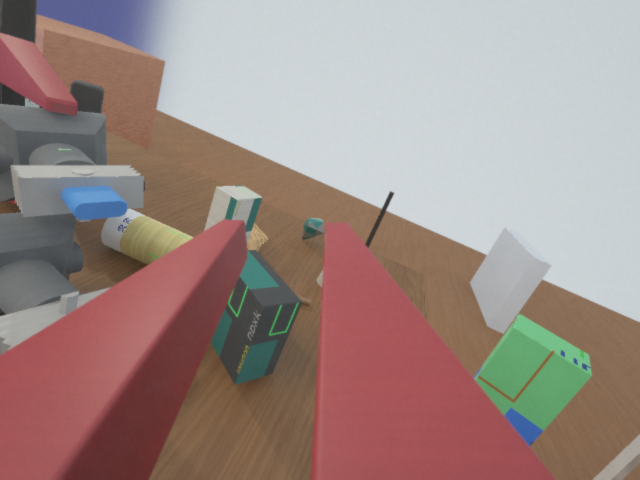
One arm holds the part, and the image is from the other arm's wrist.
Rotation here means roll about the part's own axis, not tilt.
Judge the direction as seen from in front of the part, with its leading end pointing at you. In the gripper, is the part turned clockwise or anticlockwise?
anticlockwise
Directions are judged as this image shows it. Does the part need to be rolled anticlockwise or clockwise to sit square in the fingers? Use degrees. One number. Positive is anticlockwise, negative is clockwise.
-7
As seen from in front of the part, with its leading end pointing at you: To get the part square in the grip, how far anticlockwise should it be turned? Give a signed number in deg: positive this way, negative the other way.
-7
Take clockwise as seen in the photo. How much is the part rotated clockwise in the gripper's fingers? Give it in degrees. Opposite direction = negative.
-7
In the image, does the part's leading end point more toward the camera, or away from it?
toward
